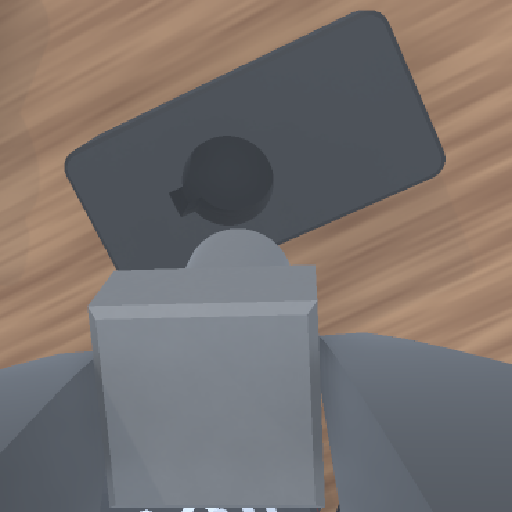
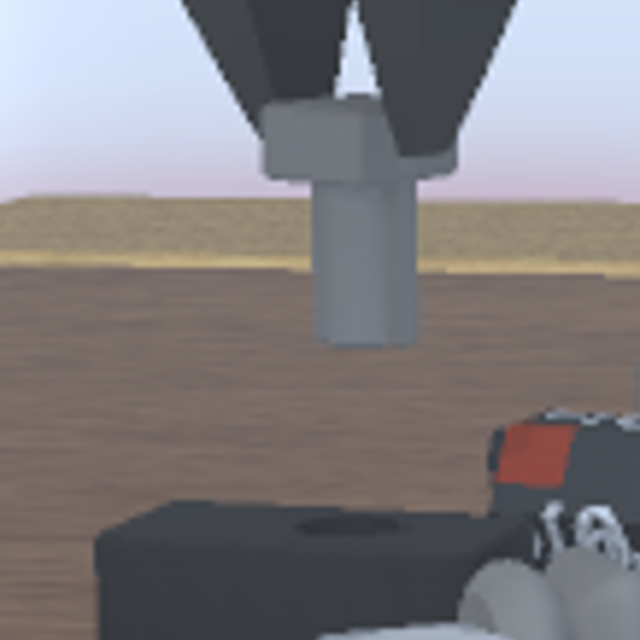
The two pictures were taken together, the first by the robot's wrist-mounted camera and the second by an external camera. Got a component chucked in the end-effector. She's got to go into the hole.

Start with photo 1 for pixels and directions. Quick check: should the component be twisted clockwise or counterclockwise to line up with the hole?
counterclockwise
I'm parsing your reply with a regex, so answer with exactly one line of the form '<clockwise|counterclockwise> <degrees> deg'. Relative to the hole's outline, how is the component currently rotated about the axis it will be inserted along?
clockwise 22 deg
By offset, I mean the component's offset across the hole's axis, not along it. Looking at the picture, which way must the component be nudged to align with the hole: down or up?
Up
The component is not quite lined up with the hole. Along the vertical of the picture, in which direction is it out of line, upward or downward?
Downward
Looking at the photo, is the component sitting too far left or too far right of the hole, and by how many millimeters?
Too far right, 4.1 mm
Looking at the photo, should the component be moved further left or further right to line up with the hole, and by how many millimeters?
Further left, 4.1 mm
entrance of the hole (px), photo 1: (227, 181)
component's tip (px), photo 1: (239, 277)
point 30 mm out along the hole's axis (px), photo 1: (211, 225)
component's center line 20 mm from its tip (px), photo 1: (226, 331)
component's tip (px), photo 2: (363, 341)
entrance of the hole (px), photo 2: (347, 526)
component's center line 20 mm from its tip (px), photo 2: (360, 223)
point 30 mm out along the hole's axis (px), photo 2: (342, 346)
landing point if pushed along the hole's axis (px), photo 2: (367, 515)
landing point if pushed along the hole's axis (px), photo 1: (249, 224)
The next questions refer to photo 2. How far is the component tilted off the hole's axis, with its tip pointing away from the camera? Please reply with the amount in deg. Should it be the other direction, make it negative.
1
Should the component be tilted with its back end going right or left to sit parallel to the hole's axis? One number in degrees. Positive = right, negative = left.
0
